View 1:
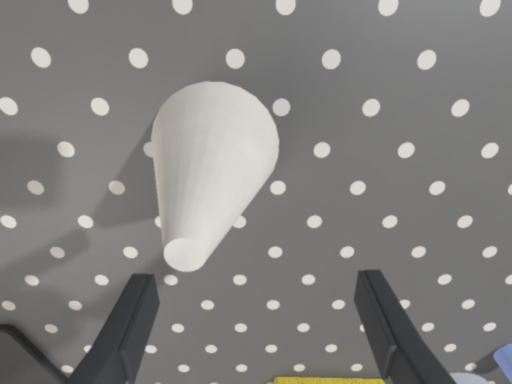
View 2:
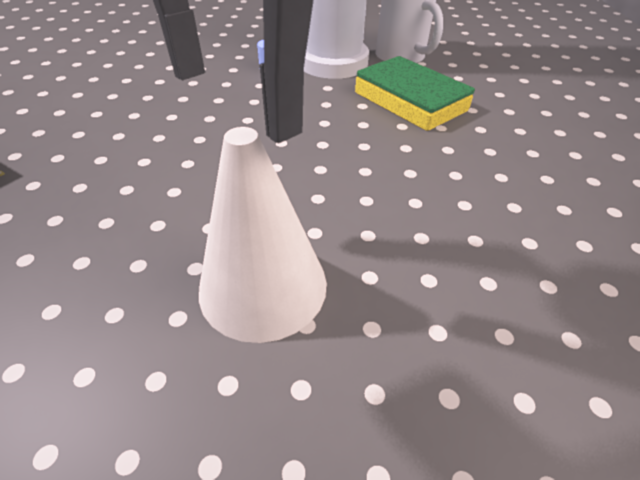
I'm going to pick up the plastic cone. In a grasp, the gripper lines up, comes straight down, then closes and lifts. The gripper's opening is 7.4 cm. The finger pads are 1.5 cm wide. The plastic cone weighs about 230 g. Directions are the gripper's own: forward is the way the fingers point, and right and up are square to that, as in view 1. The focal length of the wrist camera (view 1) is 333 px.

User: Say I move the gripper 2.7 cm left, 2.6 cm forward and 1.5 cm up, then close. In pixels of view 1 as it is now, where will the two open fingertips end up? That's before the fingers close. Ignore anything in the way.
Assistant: [104, 219] and [280, 216]

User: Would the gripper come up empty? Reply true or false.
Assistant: false

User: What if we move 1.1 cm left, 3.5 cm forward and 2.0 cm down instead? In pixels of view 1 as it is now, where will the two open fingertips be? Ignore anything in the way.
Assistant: [158, 268] and [307, 265]

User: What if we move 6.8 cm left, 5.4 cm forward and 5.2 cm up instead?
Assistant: [18, 115] and [185, 112]

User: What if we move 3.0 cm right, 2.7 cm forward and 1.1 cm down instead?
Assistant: [241, 263] and [401, 260]

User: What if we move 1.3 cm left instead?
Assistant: [122, 289] and [320, 285]

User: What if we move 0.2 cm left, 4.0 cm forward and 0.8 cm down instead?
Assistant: [177, 242] and [327, 239]

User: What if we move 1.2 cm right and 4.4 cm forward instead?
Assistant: [204, 223] and [354, 220]

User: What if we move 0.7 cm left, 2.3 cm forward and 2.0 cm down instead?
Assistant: [161, 285] and [321, 283]

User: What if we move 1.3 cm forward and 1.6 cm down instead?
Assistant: [169, 295] and [341, 292]
